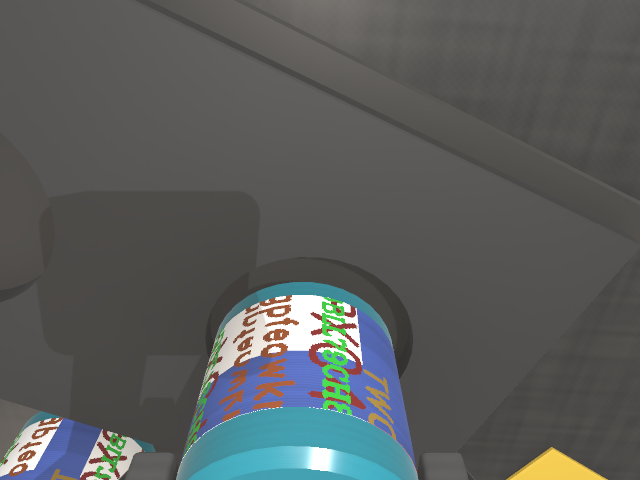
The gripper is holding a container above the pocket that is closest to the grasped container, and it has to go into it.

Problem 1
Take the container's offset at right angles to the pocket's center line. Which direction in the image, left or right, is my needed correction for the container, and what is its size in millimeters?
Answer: Right, 1 mm
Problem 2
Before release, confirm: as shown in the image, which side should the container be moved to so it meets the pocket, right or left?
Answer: Right
